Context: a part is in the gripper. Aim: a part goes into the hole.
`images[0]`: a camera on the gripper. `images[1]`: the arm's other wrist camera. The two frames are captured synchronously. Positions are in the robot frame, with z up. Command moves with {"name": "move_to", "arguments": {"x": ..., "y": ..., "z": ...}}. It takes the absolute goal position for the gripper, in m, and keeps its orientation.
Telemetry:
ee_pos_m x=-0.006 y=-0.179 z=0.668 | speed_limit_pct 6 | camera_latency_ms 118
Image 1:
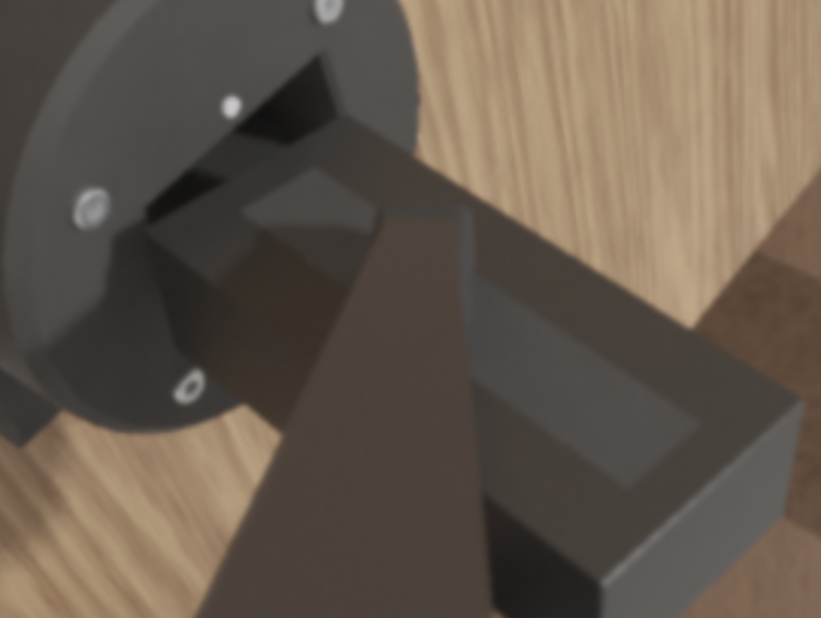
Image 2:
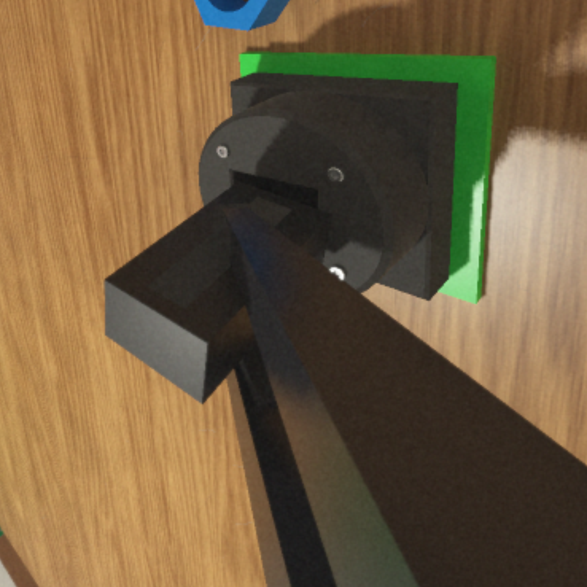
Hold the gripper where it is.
{"name": "move_to", "arguments": {"x": -0.006, "y": -0.179, "z": 0.668}}

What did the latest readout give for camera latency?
118 ms

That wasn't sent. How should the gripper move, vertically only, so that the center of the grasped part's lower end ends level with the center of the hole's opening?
{"name": "move_to", "arguments": {"x": -0.006, "y": -0.179, "z": 0.662}}
